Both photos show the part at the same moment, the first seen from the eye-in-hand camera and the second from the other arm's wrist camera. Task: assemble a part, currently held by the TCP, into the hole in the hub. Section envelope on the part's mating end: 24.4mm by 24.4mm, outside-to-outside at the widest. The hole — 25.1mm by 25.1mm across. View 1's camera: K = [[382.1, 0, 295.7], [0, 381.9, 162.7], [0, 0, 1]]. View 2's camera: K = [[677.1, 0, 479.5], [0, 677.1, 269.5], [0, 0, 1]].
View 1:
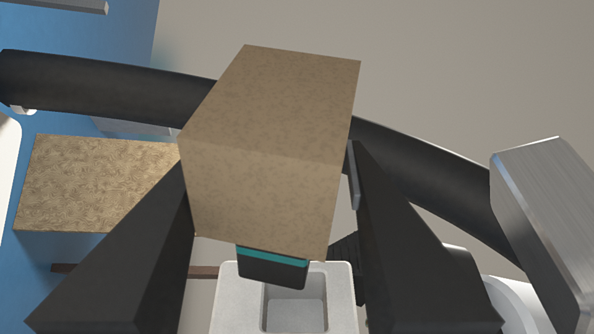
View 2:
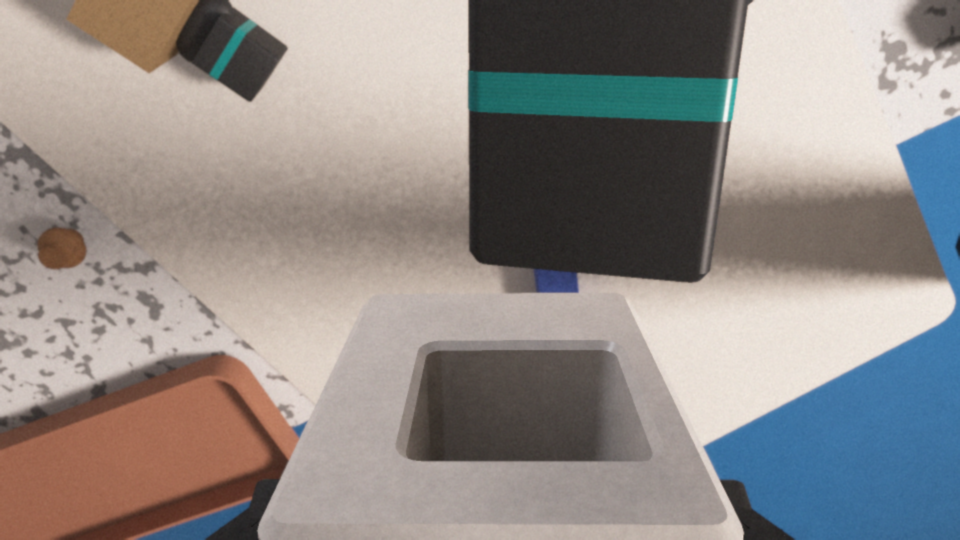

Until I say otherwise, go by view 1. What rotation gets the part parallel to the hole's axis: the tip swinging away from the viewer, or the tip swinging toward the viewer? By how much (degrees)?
1 degree away

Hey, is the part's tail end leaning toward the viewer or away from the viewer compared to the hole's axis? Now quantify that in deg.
1 degree away
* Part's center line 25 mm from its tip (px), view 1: (279, 214)
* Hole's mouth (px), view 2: (524, 390)
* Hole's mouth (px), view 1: (295, 298)
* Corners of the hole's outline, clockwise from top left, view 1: (265, 270), (325, 270), (329, 331), (261, 330)

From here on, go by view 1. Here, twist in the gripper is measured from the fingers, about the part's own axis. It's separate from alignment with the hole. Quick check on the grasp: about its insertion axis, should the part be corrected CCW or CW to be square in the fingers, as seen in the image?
CCW

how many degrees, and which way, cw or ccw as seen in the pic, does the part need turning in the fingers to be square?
12° ccw
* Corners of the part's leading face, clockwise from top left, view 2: (513, 201), (690, 213), (703, 284), (472, 263)
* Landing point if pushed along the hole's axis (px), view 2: (587, 364)
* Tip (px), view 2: (592, 235)
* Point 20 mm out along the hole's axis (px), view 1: (295, 271)

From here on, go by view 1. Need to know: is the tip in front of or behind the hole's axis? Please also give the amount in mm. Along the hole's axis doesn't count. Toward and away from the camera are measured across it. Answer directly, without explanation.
8 mm behind
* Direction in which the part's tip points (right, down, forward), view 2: [0.00, 0.92, 0.38]

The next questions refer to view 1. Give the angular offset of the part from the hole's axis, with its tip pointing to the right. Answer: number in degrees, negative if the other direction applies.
-3
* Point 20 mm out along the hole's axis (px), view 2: (525, 225)

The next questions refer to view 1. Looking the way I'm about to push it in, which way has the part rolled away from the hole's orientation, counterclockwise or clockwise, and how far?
Clockwise, 12°.

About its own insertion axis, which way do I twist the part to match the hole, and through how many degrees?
Counterclockwise, through 12 degrees.
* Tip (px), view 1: (278, 257)

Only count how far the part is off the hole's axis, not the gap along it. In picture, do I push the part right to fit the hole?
Yes

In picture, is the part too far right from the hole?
No
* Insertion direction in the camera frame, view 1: [0.00, 0.73, 0.68]

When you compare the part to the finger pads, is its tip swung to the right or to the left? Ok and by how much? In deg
3 degrees left
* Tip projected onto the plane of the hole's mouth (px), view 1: (279, 280)

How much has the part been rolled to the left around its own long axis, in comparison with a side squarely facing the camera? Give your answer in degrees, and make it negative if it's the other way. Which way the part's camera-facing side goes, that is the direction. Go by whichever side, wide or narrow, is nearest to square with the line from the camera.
13

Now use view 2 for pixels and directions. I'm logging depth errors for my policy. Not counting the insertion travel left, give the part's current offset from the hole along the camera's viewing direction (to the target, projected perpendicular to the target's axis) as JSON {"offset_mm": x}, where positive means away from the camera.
{"offset_mm": 7}

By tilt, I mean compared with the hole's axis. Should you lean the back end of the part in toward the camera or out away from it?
away
